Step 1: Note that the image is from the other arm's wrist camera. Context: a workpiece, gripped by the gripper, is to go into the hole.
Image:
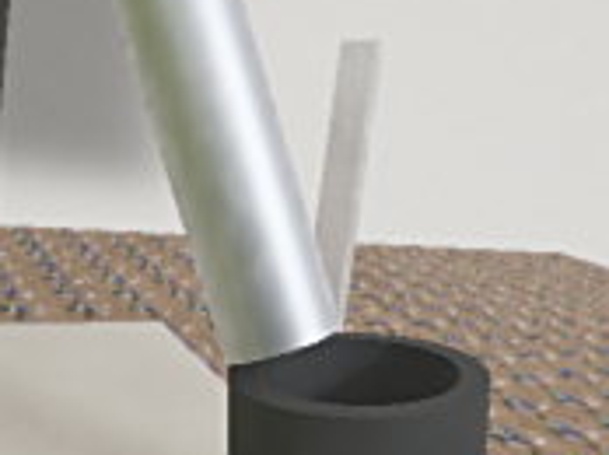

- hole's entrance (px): (360, 368)
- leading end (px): (283, 342)
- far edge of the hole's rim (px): (356, 339)
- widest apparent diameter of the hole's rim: 205 px
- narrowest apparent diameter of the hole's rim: 66 px
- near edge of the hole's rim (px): (364, 406)
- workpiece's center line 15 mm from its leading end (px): (225, 153)
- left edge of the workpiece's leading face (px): (225, 360)
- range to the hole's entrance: 6.6 cm
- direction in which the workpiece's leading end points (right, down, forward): [0.28, 0.96, 0.07]
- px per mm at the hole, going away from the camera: 4.2
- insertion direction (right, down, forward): [-0.04, 0.99, 0.15]
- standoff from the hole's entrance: 0.0020 m
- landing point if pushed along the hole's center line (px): (283, 367)
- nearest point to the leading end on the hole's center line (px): (360, 343)
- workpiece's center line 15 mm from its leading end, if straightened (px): (287, 145)
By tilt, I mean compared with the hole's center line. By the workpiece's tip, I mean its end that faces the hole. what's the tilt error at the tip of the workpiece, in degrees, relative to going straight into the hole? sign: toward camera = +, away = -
+6°
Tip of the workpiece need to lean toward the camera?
No
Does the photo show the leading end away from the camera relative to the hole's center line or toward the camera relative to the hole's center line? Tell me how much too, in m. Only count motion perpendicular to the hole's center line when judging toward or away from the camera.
0.0000 m
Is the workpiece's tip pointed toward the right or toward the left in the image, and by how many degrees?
Toward the right, 18°
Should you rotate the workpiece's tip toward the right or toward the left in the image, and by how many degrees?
Toward the left, 18°
